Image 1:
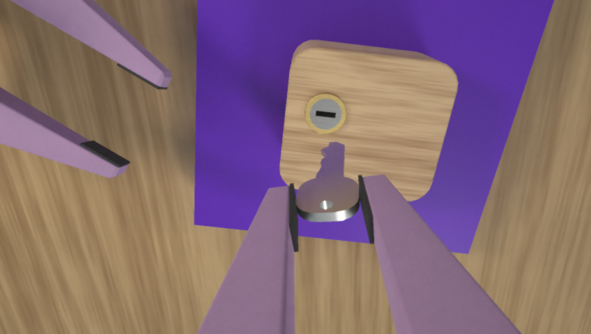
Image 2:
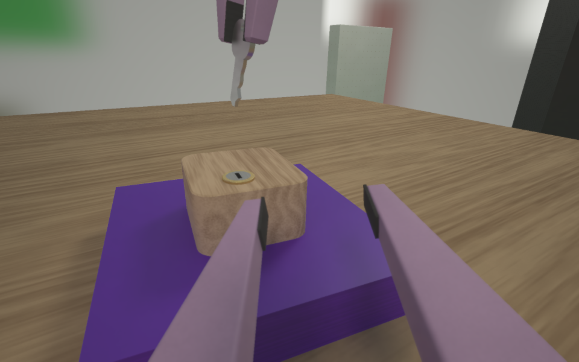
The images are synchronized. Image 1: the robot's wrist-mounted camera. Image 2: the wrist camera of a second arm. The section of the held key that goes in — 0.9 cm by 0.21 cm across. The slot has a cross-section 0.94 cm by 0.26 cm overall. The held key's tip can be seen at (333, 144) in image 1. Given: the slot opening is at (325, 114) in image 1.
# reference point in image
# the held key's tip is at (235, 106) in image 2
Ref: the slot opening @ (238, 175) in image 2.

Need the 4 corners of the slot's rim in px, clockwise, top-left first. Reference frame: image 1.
(316, 110), (336, 112), (335, 118), (315, 115)

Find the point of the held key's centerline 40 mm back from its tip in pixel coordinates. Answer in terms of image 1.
(326, 209)

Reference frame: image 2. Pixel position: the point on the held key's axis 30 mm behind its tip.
(242, 48)

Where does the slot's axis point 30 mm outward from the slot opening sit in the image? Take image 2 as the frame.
(236, 126)

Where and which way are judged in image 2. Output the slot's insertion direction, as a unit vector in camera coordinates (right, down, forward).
[-0.02, 0.92, 0.39]

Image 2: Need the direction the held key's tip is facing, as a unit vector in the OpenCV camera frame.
[-0.20, 0.90, 0.40]

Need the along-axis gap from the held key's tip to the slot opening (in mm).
41.6 mm

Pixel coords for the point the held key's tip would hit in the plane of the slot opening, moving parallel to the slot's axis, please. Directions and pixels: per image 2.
(238, 175)

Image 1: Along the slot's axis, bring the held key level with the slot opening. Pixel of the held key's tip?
(327, 114)

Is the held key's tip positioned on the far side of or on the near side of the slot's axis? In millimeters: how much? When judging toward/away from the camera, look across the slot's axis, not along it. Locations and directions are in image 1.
far side, 0.4 mm

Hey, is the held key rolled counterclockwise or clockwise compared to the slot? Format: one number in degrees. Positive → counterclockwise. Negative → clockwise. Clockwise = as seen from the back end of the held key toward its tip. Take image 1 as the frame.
14

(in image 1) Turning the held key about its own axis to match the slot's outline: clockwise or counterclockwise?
clockwise

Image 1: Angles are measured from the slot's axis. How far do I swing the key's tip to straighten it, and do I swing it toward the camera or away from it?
7°, away from the camera

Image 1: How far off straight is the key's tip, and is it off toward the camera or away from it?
7°, toward the camera

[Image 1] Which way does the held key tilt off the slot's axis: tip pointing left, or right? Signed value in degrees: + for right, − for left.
8

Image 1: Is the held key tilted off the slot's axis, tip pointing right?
yes

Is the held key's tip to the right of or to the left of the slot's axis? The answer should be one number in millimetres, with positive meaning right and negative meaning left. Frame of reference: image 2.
0.0

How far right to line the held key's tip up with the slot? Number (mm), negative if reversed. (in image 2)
0.0
